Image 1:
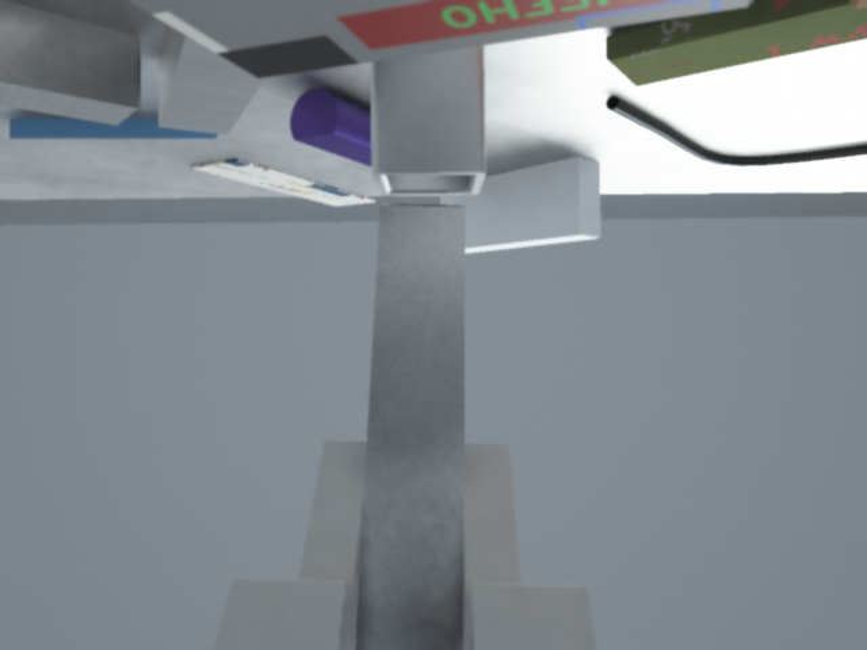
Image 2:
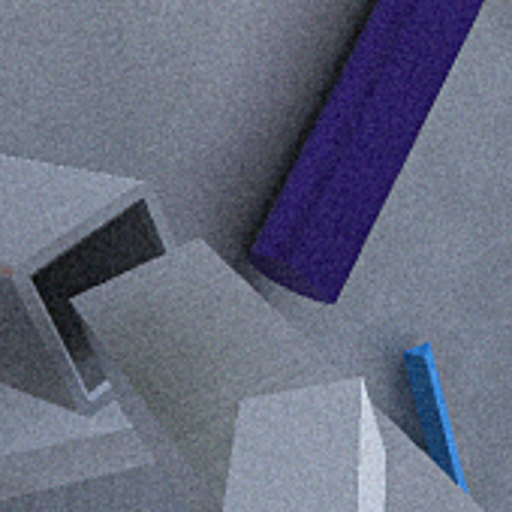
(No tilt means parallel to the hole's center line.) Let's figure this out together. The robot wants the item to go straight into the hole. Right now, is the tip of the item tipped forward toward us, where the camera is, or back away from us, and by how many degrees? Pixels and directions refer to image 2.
Back away from us, 13.9 degrees.

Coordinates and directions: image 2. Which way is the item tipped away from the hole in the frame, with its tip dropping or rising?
rising

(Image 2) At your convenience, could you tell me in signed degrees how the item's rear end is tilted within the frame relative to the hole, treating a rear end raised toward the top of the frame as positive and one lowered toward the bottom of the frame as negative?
-16.4°

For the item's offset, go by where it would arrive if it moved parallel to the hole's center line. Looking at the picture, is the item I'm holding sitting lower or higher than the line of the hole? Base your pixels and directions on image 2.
lower

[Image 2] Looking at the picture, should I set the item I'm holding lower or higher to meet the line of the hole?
higher
